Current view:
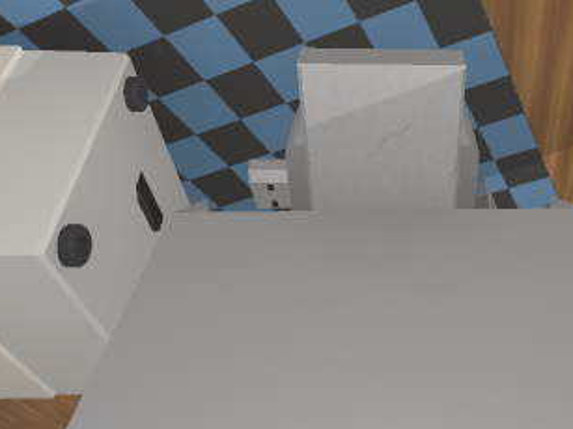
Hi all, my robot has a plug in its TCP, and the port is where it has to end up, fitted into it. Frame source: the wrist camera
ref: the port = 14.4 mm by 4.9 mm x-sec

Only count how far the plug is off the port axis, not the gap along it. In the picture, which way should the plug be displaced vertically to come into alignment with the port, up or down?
Down
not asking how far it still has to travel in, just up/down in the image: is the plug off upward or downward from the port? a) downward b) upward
b
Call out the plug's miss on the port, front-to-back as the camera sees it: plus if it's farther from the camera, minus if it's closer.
+3 mm
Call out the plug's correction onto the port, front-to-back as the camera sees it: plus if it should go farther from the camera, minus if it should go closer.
-3 mm
